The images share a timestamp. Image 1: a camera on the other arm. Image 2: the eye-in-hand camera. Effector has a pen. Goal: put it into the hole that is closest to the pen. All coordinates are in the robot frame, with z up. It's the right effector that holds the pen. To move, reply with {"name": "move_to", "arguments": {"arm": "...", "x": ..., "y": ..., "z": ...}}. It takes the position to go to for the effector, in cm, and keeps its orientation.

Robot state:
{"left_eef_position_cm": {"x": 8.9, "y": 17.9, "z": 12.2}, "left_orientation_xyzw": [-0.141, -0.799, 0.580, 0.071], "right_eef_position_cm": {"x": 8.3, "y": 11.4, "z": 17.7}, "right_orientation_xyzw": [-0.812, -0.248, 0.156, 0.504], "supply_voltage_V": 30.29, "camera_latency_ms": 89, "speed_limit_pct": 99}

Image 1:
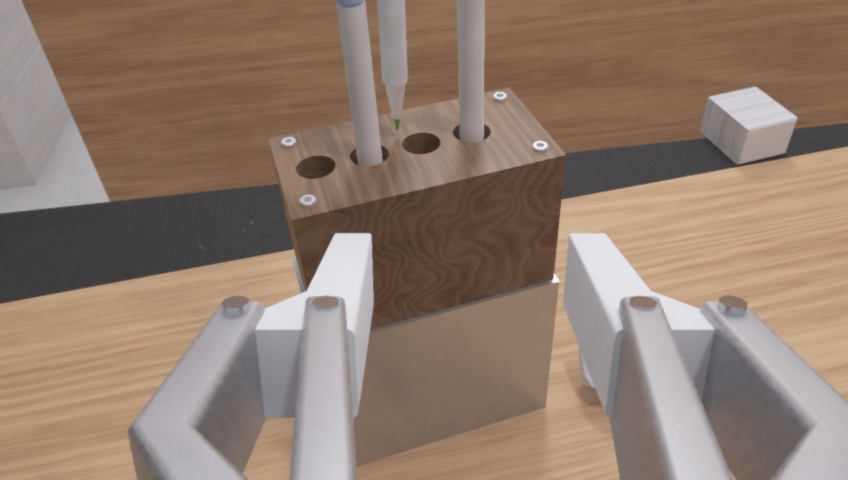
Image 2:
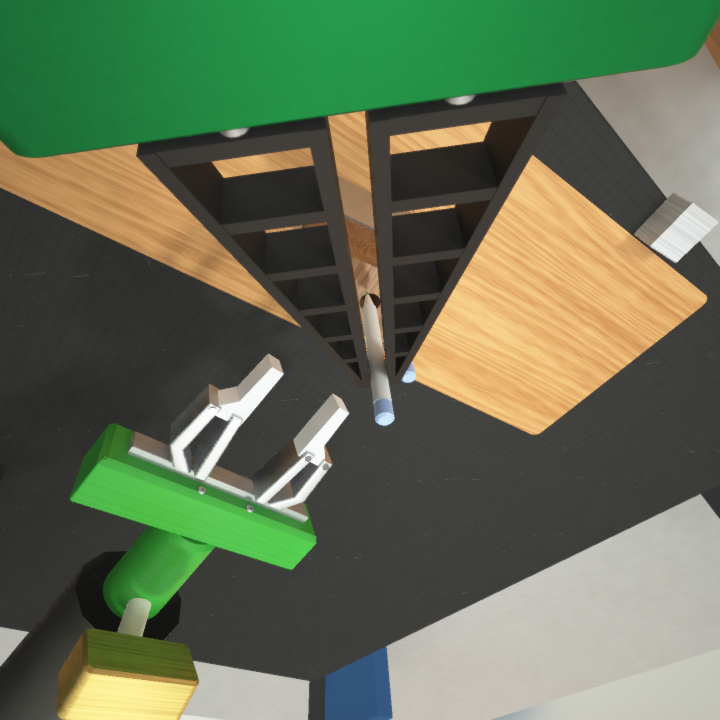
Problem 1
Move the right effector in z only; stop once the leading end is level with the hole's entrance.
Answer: {"name": "move_to", "arguments": {"arm": "right", "x": 8.3, "y": 11.4, "z": 17.5}}
